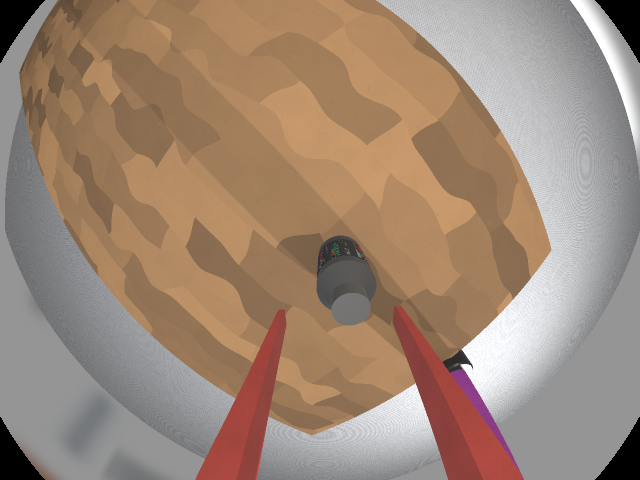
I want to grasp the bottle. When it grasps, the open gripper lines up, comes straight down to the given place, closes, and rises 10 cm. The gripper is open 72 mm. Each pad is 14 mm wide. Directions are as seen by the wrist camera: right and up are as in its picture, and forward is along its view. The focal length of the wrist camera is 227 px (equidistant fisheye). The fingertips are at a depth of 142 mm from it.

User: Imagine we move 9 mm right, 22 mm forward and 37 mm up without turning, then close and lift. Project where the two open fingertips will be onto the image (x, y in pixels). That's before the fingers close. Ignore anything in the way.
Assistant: (301, 259) and (397, 256)

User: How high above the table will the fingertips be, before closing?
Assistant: 88 mm

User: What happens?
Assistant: The fingers miss it, and close on air.
